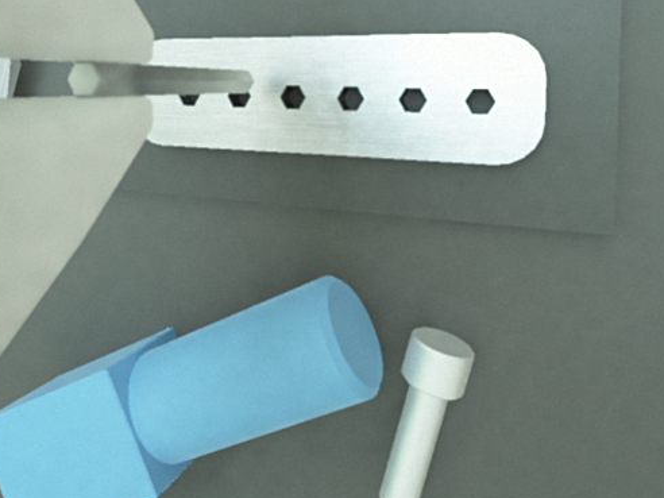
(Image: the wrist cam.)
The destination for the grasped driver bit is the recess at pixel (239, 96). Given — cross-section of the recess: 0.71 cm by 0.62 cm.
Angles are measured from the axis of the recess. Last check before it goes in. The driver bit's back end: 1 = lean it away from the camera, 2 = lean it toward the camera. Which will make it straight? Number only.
1
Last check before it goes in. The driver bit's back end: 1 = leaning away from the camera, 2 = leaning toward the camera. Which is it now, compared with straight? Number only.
2
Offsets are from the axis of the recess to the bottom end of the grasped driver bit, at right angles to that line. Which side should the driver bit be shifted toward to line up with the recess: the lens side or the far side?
the far side
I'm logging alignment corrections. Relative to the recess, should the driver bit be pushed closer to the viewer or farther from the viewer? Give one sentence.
It should be pushed farther from the viewer.
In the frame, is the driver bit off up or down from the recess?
up
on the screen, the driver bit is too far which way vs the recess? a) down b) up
b
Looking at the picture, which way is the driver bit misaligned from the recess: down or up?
Up
